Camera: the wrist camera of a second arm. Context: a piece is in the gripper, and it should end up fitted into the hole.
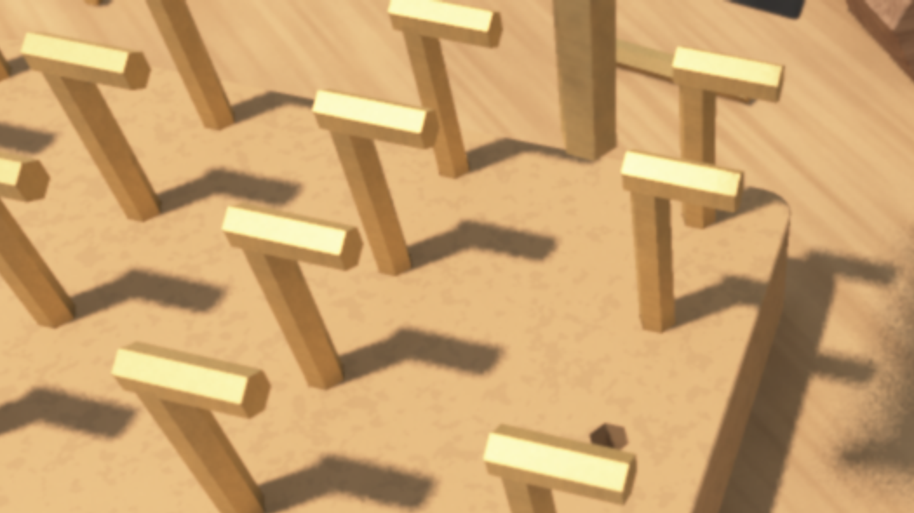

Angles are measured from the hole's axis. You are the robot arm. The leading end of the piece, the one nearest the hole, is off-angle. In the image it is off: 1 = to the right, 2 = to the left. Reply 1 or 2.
2
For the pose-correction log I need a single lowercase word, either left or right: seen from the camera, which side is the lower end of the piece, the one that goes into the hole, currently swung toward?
left
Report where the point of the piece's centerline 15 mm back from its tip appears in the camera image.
(585, 45)
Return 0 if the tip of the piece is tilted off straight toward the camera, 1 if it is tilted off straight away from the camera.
1
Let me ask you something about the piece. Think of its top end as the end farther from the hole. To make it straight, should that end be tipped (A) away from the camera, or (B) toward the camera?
A
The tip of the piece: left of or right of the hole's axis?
Right
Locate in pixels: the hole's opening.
(609, 438)
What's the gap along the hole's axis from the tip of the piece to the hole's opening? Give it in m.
0.068 m
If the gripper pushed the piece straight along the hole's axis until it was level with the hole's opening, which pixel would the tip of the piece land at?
(624, 455)
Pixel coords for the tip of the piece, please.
(589, 142)
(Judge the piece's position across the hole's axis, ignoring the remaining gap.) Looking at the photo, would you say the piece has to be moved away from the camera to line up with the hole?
Yes
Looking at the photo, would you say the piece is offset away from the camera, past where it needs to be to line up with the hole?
No
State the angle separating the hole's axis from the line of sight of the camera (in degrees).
36 degrees
